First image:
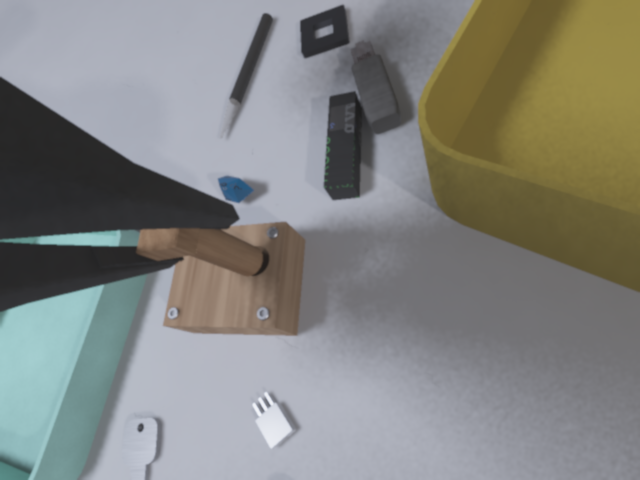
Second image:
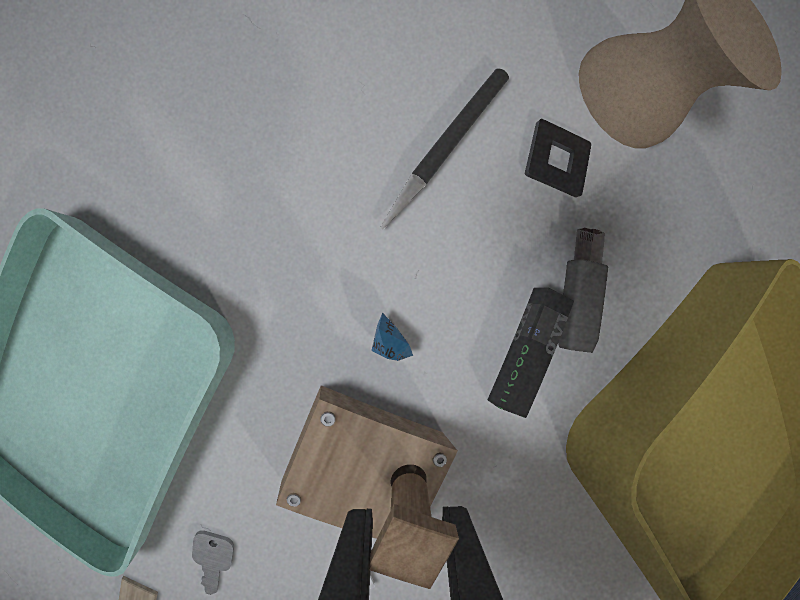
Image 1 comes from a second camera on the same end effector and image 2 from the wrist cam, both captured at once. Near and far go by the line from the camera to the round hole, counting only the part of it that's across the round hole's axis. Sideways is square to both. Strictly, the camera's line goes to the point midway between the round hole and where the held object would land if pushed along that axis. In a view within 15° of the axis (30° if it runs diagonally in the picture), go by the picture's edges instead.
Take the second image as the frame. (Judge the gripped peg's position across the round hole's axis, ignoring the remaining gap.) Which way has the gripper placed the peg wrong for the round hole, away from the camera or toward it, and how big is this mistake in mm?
Away from the camera, 1 mm.

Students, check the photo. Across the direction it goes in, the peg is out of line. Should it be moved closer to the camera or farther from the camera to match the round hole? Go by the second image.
Closer

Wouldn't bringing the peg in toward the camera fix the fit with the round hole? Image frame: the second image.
Yes

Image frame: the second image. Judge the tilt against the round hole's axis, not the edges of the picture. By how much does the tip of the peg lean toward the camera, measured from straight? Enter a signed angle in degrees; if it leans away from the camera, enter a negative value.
-6°

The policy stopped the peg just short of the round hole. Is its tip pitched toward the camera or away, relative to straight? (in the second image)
Its tip is pitched away from the camera.

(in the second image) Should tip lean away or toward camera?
toward

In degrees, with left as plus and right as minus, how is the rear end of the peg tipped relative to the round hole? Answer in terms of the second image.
+8°

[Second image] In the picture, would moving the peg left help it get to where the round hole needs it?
No

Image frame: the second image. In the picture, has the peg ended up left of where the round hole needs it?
Yes
